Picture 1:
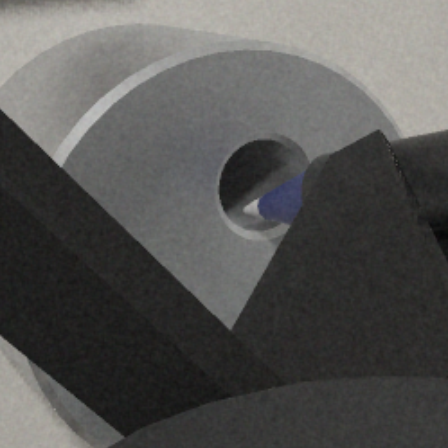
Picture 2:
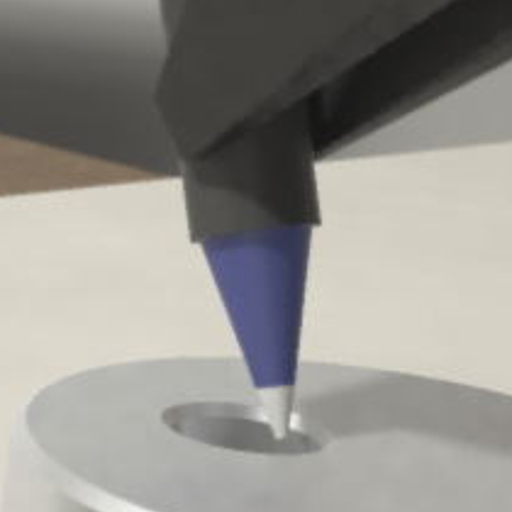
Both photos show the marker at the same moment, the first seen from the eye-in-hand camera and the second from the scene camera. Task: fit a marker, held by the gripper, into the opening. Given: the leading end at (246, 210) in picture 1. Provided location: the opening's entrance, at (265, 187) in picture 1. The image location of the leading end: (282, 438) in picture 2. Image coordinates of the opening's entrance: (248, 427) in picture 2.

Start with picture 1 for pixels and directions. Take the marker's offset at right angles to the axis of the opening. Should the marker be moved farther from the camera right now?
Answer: Yes
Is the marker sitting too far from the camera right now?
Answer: No
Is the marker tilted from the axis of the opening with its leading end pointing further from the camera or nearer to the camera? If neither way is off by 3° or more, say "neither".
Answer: nearer
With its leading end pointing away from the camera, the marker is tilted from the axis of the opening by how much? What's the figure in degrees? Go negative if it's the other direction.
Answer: -7
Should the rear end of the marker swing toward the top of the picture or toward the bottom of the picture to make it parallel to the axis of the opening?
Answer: down
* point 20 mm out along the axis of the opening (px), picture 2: (276, 231)
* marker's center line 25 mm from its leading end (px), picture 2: (249, 185)
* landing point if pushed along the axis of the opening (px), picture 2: (281, 441)
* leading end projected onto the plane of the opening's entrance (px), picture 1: (245, 209)
